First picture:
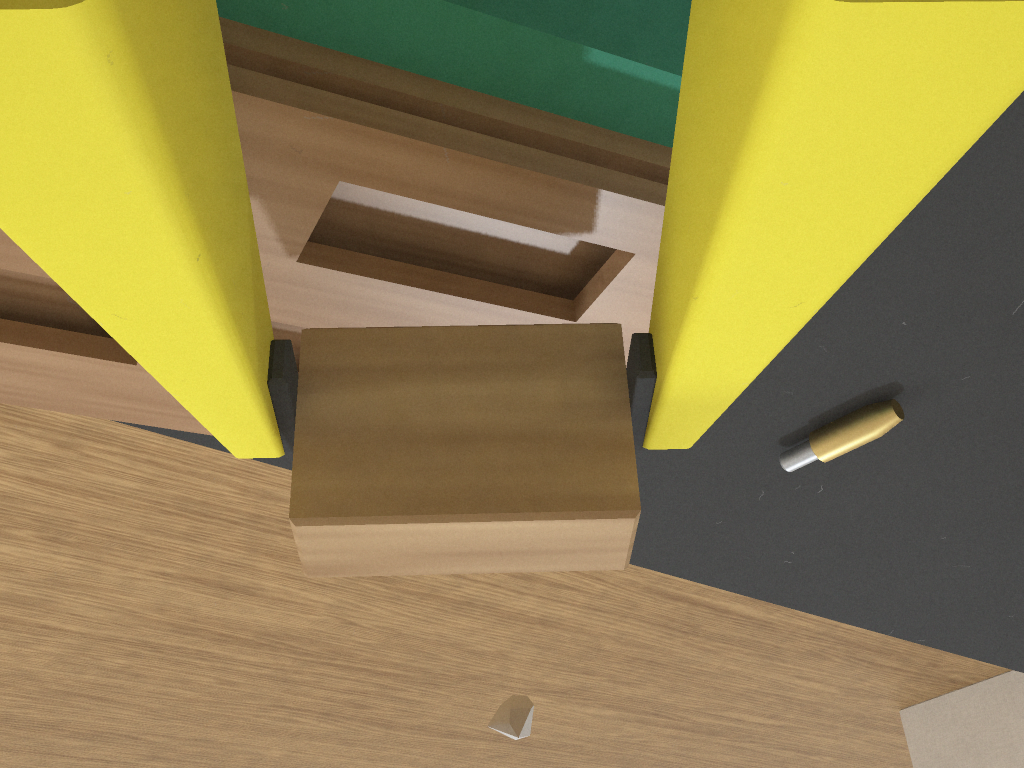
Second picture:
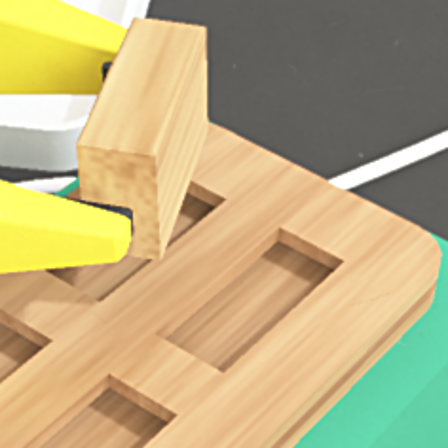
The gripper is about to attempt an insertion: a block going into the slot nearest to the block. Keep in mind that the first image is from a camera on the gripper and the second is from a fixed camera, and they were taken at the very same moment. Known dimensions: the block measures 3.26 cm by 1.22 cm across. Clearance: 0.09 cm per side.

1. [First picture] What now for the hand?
Swing the block's rear end 3° right, pivoting on its leading end. Twist it 25° clockwise, as seen from its rear end. Shift the block 1.4 mm right and 3.0 mm to the near side. Then slide it straight in.

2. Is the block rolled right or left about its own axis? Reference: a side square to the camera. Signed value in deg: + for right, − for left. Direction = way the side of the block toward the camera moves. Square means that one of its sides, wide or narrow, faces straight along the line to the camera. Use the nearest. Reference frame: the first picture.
0
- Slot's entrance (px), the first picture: [468, 257]
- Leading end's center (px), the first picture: [462, 356]
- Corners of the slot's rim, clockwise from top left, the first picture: [339, 180], [635, 253], [576, 322], [296, 261]
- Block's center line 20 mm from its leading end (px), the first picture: [466, 524]
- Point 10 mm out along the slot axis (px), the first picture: [474, 333]
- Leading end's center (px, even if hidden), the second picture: [149, 190]
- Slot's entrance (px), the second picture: [134, 231]
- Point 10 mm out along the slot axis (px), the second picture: [134, 186]
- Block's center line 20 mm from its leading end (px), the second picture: [144, 94]
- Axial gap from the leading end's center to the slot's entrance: 10.8 mm
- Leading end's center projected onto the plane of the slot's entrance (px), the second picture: [149, 239]
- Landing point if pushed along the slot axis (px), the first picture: [456, 275]

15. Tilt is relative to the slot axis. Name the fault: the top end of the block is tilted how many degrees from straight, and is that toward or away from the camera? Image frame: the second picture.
2 degrees toward the camera

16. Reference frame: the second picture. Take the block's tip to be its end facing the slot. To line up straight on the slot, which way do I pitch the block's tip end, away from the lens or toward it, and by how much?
Toward the lens, 2°
